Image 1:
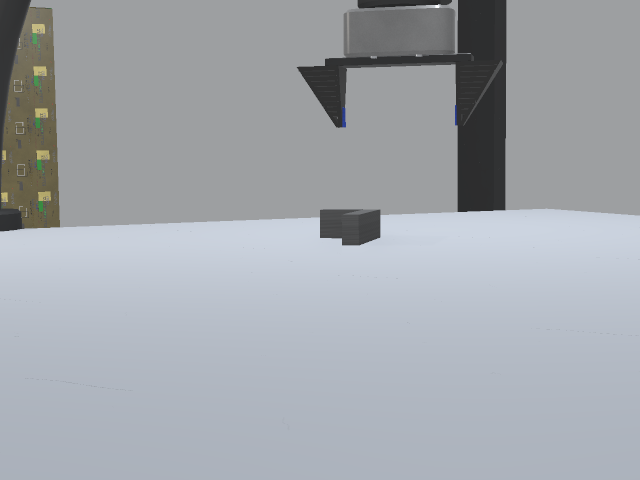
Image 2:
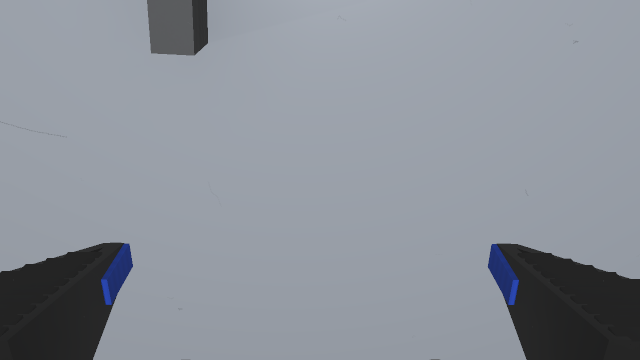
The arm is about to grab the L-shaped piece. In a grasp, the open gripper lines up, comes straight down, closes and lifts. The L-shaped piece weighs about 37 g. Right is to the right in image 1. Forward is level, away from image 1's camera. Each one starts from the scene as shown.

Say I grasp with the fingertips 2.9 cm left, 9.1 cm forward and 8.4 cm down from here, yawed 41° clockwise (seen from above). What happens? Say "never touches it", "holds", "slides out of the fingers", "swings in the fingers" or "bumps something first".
bumps something first

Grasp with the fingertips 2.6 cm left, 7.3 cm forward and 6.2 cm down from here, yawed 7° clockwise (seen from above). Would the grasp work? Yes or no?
No

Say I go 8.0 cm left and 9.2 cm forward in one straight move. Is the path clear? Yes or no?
Yes

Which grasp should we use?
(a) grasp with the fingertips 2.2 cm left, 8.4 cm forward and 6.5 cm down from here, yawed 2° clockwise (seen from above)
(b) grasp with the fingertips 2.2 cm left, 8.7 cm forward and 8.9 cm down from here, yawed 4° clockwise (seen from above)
(b)

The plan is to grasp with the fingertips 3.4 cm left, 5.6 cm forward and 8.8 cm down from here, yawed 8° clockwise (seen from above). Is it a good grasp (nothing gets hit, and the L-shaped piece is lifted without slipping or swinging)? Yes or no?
Yes

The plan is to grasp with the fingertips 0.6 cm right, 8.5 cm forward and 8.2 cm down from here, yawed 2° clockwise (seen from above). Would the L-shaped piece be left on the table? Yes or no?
No
